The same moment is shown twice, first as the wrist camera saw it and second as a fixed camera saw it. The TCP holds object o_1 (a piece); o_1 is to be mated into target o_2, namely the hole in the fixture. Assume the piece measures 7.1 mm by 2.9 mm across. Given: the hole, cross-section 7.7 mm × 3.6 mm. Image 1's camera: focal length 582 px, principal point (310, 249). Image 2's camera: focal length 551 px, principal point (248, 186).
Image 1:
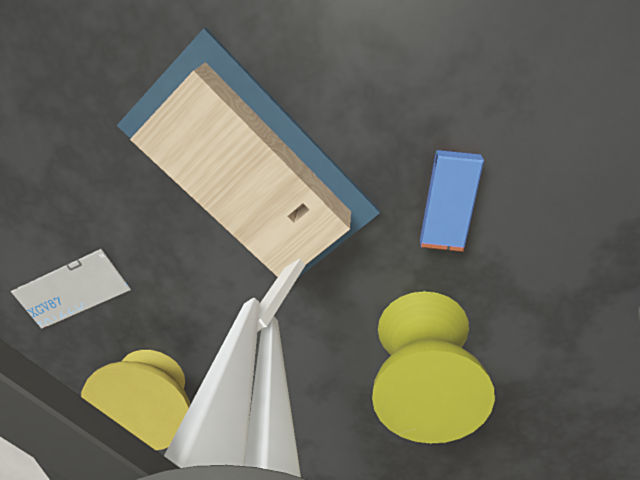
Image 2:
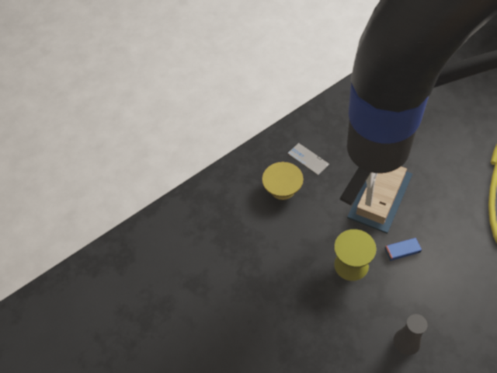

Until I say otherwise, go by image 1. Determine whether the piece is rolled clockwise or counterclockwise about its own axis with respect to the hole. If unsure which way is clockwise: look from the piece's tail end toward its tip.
clockwise
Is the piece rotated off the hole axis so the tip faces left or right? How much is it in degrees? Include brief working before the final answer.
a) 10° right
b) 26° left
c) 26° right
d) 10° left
Tip at (295, 265)
30 mm back along its center line: (267, 308)
If it were straight, that would be at (284, 313)
The difference has a component of 17.7 px left
At about 3.28 px/mm, that's 17.7 / 3.28 = 5.4 mm
Its tail end leans asin(5.4 / 30) = 10° that way, so its tip points right
Final answer: a
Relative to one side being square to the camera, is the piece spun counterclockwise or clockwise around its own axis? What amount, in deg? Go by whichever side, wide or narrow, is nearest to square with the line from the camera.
clockwise, 23°
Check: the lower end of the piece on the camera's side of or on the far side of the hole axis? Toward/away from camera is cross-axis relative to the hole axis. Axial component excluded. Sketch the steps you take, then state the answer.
Image 1: tip at (295, 265), hole at (298, 213)
Image 2: tip at (368, 205), hole at (382, 203)
Let g be the gap along the axis, d the offset away from image 1's camera, and s the offset to the right in image 1
s ≈ 3.3 mm
In image 1 it looks 18.1 mm out along the axis: 0.42 g + 0.91 d - 0.02 s = 18.1
In image 2 it looks -6.0 mm out along the axis: 0.55 g - 0.37 d - 0.75 s = -6.0
Solving: g = 5.4 mm, d = 17.5 mm
Final answer: far side
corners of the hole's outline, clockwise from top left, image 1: (287, 216), (303, 202), (310, 209), (294, 223)
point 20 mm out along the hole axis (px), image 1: (291, 238)
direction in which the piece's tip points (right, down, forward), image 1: [0.26, -0.41, 0.88]
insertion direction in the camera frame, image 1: [0.09, -0.46, 0.88]
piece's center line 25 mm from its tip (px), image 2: (370, 189)
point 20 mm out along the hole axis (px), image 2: (385, 193)
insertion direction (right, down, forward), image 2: [0.06, 0.55, 0.83]
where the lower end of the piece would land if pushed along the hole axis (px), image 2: (367, 207)
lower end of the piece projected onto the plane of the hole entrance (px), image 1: (297, 258)
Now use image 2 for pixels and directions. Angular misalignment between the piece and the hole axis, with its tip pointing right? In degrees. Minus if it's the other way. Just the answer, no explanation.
4
